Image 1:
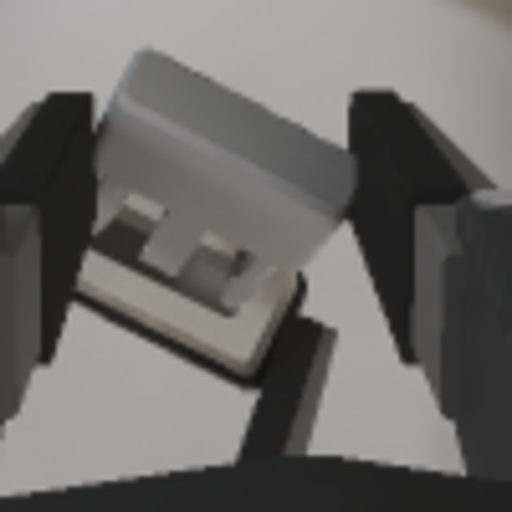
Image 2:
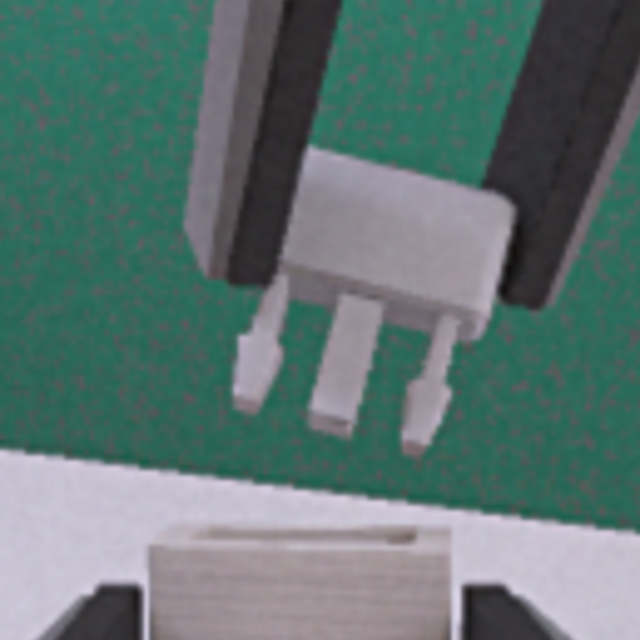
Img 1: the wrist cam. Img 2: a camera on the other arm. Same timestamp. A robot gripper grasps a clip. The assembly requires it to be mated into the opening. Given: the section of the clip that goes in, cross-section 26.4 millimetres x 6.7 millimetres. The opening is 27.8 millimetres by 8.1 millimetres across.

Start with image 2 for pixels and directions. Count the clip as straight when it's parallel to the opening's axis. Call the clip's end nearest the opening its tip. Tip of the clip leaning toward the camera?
Yes
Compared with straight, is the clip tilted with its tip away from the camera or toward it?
It's tilted with its tip toward the camera.
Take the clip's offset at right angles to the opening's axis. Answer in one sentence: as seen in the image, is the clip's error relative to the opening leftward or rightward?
Its error is rightward.
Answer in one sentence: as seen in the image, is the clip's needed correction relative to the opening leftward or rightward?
Its needed correction is leftward.
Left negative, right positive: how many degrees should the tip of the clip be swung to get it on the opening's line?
15.1°
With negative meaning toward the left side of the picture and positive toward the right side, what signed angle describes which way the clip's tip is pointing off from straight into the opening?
-15.1°
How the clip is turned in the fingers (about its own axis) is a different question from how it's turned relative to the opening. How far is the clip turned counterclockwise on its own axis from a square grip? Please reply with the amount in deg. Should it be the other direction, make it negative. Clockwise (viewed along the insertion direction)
-21.9
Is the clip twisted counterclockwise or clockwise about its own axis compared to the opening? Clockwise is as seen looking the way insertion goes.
counterclockwise
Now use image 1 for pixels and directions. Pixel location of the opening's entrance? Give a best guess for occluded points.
(159, 253)
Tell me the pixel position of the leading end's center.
(165, 250)
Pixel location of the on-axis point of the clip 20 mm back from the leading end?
(211, 179)
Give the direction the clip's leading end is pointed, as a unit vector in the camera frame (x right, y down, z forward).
[-0.30, 0.56, 0.77]
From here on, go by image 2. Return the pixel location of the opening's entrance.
(304, 535)
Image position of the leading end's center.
(329, 426)
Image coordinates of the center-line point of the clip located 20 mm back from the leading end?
(370, 274)
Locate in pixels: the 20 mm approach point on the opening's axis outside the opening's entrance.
(304, 372)
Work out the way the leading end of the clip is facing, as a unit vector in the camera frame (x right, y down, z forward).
[-0.27, 0.95, -0.18]
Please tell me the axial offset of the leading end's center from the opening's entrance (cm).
1.36
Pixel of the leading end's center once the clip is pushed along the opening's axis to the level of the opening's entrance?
(328, 538)
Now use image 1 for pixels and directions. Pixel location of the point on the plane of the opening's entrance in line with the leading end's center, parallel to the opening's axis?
(175, 270)
